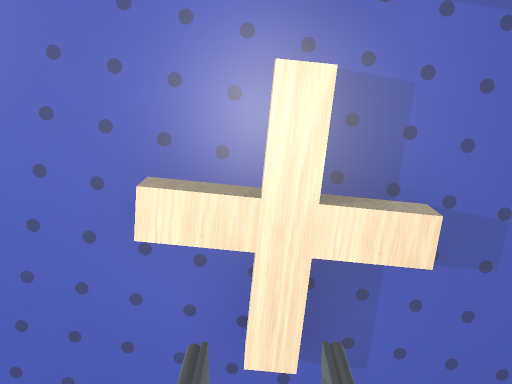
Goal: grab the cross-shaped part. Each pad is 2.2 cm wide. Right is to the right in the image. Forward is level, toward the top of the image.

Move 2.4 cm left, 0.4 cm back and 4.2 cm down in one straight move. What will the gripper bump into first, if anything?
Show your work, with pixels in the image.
Path of the gripper's tip: (265, 366) to (211, 320)
Height above the table: 9.1 cm to 4.9 cm
Nothing is in the way.
Answer: Nothing

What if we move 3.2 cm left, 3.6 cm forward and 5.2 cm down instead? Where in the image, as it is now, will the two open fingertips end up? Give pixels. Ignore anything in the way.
(149, 231) and (239, 230)

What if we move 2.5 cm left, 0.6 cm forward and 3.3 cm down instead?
(160, 310) and (255, 309)

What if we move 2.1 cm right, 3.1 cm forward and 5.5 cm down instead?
(264, 240) and (353, 239)

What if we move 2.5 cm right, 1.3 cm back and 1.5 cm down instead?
(275, 373) and (377, 373)

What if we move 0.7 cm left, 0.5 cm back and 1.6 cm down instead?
(196, 355) and (298, 354)

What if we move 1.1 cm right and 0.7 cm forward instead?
(239, 350) and (352, 349)

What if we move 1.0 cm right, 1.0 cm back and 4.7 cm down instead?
(241, 327) and (330, 326)

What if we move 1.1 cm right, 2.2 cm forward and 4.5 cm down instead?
(241, 267) and (333, 266)
